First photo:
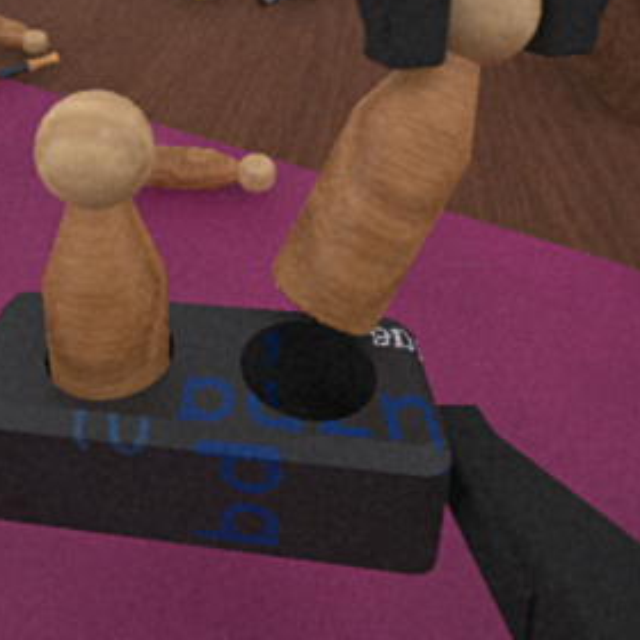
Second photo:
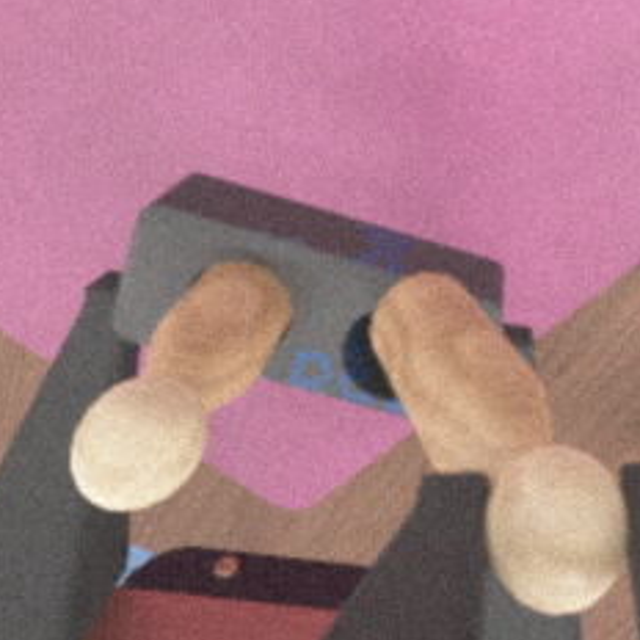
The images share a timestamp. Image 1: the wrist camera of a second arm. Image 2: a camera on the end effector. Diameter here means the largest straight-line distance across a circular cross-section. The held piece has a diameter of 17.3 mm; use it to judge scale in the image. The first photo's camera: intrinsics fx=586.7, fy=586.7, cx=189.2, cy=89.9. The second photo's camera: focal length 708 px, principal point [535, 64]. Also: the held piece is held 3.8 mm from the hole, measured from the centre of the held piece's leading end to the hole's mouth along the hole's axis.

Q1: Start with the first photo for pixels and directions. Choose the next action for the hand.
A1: Tilt the held piece's rear end 23 degrees left and 12 degrees toward the camera, pivoting on its leading end. Shift the held piece 1.5 mm left and 10.6 mm toward the camera. Then push it straight in.
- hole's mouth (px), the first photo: [306, 366]
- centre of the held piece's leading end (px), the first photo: [321, 297]
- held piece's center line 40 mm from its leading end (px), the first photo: [448, 63]
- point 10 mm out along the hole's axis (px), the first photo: [309, 305]
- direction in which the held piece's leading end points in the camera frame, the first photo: [-0.41, 0.89, 0.17]
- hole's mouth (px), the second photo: [394, 355]
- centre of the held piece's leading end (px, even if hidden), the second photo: [421, 319]
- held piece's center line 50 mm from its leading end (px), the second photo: [565, 538]
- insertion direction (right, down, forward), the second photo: [-0.01, -0.20, 0.98]
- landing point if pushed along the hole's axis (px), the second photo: [424, 308]
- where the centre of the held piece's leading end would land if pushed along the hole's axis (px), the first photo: [320, 318]
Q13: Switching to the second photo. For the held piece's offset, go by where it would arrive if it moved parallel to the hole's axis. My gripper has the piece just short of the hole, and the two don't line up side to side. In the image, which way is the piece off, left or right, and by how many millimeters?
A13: Right, 2.8 mm
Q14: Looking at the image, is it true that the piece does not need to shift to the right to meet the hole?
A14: Yes
